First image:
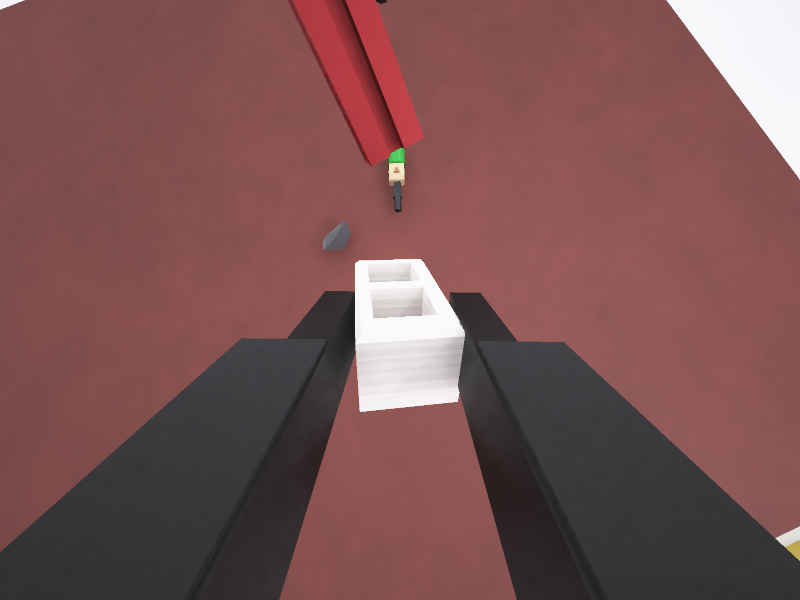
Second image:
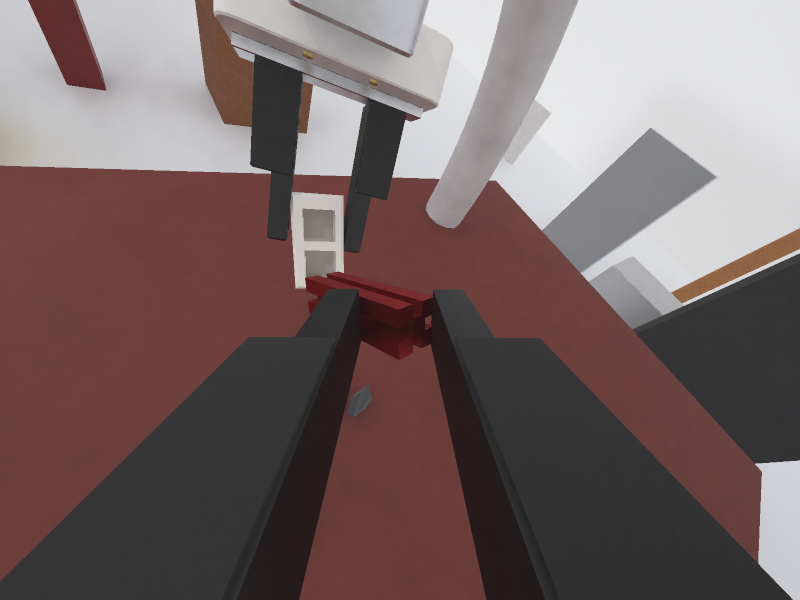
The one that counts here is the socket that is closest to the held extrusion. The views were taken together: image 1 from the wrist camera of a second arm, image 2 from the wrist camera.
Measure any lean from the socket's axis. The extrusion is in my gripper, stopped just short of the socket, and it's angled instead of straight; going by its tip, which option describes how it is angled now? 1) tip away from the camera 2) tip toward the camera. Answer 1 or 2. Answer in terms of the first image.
1
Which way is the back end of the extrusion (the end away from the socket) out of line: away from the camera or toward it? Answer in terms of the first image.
Toward it
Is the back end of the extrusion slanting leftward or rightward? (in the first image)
It slants leftward.
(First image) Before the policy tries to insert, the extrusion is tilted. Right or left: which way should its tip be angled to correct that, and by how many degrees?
Left, 26 degrees
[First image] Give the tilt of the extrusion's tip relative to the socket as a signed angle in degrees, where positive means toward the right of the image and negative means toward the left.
+26°
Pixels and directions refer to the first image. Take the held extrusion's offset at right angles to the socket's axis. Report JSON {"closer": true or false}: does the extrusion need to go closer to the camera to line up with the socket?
{"closer": true}
